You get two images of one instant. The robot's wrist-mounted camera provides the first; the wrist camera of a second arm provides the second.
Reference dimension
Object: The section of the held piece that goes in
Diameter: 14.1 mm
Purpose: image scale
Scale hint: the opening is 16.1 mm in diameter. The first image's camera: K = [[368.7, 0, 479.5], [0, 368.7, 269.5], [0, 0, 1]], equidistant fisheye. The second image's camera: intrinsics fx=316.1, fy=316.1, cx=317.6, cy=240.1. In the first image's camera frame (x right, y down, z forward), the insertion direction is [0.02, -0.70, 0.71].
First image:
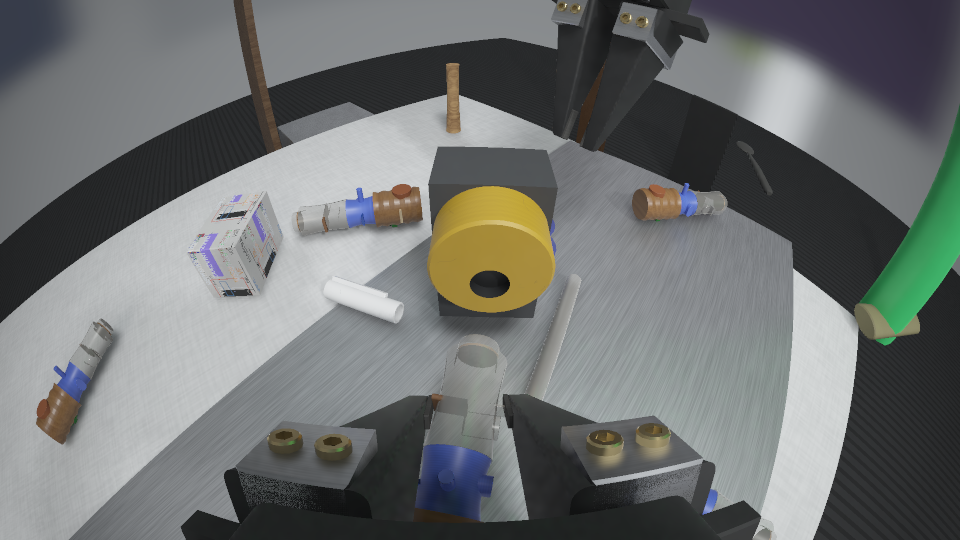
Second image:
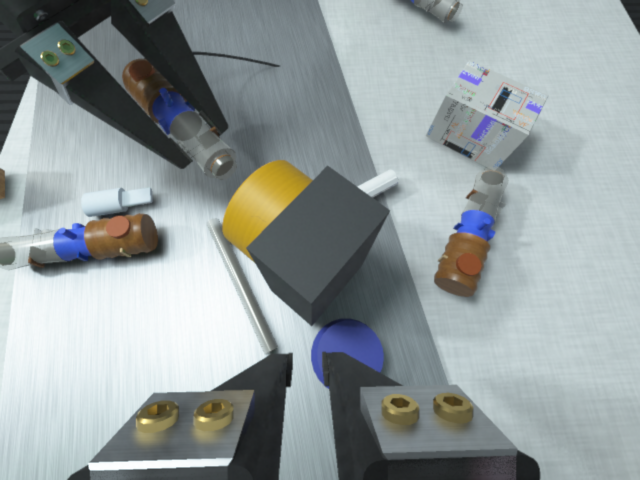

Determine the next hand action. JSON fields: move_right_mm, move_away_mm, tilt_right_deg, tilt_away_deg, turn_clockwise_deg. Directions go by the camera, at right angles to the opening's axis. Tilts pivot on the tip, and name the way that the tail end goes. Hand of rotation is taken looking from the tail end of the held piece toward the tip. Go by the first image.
{"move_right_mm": 3.6, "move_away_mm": 0.6, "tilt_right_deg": 8, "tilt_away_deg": 0, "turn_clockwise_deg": 0}
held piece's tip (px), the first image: [479, 345]
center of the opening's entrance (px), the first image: [489, 284]
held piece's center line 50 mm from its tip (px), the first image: [450, 488]
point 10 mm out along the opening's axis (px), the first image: [489, 303]
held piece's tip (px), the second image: [226, 170]
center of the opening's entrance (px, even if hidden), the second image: [261, 206]
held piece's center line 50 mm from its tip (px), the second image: [177, 116]
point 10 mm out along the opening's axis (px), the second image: [247, 195]
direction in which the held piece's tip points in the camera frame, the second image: [0.66, 0.70, -0.26]
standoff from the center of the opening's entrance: 29.4 mm
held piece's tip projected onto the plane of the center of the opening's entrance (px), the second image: [265, 201]
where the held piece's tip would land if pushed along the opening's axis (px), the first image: [480, 283]

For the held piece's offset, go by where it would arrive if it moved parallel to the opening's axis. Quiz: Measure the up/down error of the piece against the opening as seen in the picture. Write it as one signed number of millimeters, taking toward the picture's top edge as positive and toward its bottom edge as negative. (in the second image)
+3.6 mm

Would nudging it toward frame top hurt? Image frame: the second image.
Yes
